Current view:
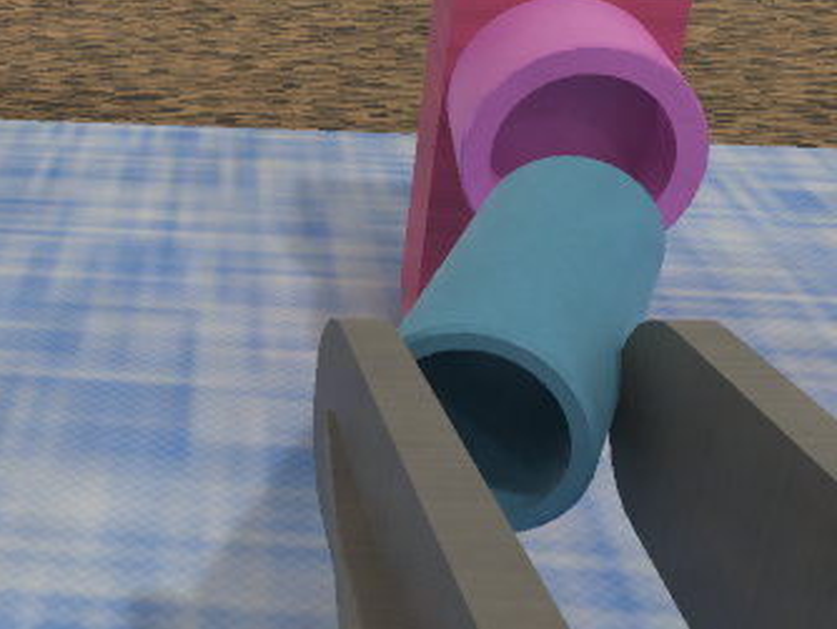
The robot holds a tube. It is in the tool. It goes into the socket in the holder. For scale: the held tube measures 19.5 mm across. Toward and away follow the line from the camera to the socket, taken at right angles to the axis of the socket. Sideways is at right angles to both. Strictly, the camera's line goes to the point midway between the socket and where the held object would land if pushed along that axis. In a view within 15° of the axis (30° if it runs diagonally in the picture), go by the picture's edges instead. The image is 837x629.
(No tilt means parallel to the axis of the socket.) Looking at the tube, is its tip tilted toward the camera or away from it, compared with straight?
away
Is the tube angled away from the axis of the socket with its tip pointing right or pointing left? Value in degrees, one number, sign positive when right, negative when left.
14.5
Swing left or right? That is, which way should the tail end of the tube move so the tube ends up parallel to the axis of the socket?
Right
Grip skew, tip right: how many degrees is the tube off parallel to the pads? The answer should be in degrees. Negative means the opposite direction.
27.4
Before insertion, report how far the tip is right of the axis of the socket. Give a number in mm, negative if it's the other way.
-4.7
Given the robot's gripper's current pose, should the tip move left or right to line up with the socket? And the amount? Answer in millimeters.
Right, 4.7 mm
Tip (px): [568, 241]
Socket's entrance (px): [581, 158]
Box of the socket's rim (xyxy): [490, 74, 676, 239]
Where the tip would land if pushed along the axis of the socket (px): [539, 159]
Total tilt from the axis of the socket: 16.6 deg
